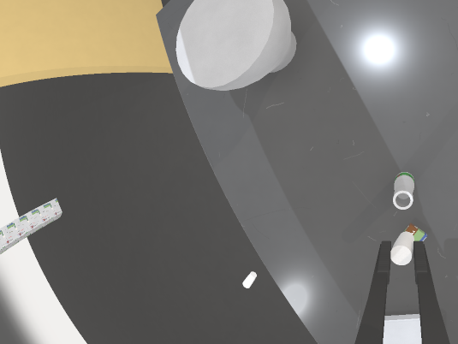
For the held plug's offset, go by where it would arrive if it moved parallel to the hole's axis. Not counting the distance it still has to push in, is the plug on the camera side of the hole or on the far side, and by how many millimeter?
On the far side, 4.6 mm.
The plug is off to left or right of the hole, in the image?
Right
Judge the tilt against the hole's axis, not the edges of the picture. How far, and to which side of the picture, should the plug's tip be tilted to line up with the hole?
7° to the left
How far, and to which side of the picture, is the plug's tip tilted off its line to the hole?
7° to the right
